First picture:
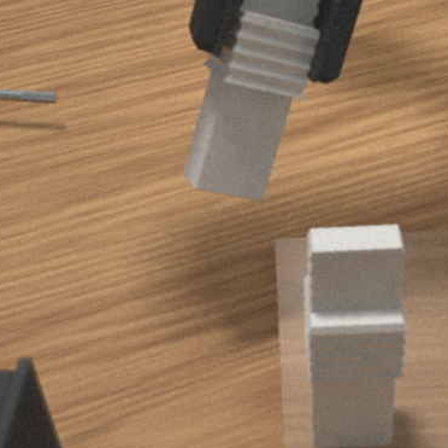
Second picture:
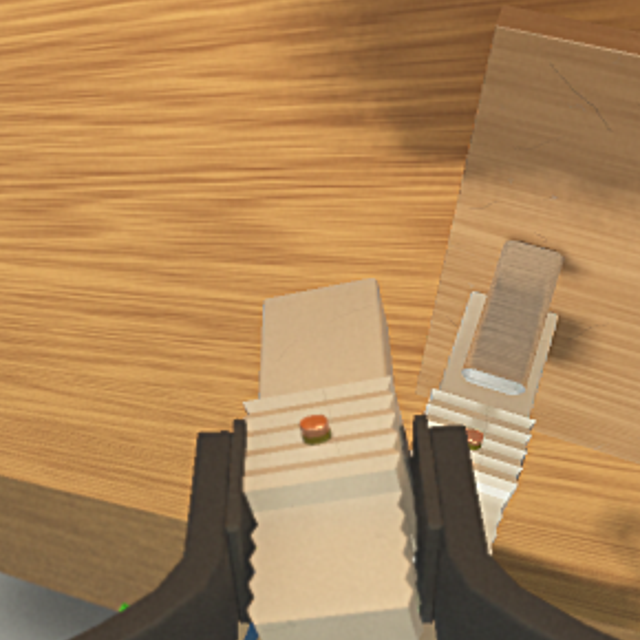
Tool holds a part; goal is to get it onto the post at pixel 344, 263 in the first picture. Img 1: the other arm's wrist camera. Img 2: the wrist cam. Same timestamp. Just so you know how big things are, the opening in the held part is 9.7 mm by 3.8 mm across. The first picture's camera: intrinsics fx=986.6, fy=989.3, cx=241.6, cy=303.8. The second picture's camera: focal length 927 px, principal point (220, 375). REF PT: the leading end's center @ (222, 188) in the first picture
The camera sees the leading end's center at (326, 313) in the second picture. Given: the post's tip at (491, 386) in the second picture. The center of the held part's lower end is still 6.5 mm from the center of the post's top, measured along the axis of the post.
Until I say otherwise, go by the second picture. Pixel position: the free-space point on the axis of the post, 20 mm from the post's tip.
(452, 509)

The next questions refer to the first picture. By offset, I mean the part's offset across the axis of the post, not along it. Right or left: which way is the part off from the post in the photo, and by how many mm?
Left, 23.3 mm

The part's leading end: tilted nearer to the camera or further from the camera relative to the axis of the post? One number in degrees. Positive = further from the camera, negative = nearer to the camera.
-22

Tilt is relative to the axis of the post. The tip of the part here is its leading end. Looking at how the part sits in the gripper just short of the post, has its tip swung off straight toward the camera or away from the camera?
Its tip has swung 22° toward the camera.

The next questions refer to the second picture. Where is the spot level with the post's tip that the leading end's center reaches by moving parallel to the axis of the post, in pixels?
(342, 274)

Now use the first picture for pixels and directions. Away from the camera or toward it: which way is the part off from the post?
away

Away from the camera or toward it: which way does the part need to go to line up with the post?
toward

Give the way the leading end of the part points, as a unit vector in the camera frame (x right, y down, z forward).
[-0.27, 0.89, 0.36]

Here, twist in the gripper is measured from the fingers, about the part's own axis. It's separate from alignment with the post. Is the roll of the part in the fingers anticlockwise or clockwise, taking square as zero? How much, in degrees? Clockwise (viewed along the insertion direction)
Anticlockwise, 11°

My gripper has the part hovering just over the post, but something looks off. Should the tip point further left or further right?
Further right.

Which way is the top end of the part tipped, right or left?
It's tipped right.

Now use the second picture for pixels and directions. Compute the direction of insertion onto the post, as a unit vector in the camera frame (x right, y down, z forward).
[0.38, -0.83, 0.40]

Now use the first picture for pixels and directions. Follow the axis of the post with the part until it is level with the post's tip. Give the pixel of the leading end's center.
(224, 214)

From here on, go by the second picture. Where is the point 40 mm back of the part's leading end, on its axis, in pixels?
(333, 563)

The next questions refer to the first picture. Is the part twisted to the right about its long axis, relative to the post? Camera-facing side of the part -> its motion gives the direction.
Yes

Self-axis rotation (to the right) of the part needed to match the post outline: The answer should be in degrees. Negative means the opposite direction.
-17

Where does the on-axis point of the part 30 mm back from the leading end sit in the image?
(264, 40)

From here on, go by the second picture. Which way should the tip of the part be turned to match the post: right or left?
Right
